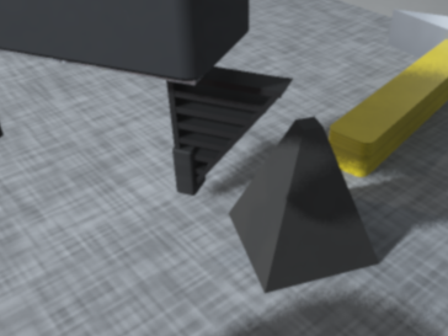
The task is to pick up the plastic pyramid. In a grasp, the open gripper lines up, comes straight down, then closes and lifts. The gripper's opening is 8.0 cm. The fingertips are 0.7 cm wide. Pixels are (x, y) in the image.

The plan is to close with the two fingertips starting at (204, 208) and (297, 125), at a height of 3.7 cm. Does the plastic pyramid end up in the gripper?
No
